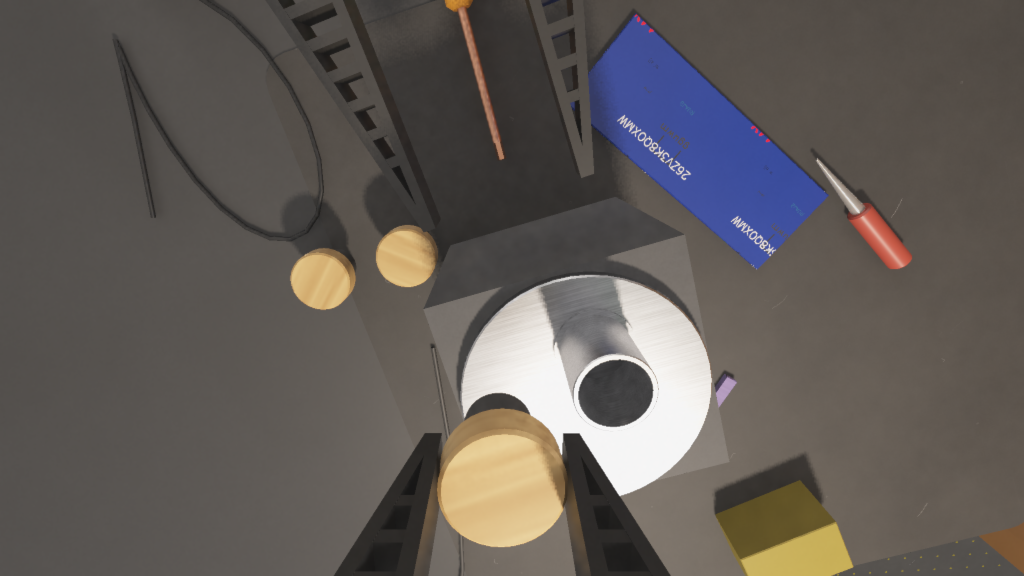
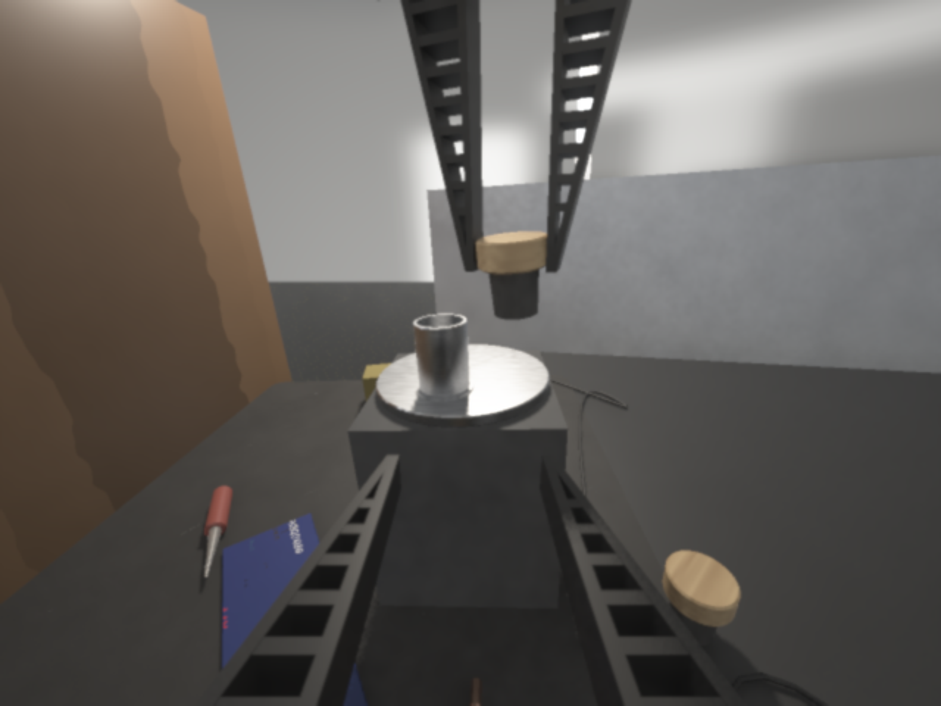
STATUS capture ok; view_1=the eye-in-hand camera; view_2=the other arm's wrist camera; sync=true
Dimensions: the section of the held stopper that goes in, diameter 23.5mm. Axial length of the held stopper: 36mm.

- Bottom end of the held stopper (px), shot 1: (498, 424)
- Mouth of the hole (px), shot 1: (615, 394)
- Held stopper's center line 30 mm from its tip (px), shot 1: (502, 477)
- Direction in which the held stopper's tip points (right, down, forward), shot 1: [-0.04, -0.21, 0.98]
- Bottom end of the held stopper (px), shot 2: (516, 312)
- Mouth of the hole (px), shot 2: (440, 320)
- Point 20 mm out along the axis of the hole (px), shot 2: (437, 281)
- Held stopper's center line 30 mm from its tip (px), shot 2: (512, 250)
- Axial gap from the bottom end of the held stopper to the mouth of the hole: 3.8 mm
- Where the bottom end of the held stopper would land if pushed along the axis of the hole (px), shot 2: (516, 319)
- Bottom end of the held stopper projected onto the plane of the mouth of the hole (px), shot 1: (498, 418)
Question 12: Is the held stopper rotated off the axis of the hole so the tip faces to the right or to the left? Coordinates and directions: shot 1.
Left
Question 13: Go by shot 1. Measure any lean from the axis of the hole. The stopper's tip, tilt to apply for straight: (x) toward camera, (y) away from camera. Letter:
x
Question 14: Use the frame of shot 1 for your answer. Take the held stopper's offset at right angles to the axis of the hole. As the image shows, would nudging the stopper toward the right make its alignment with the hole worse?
No
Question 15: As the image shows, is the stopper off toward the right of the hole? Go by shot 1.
No
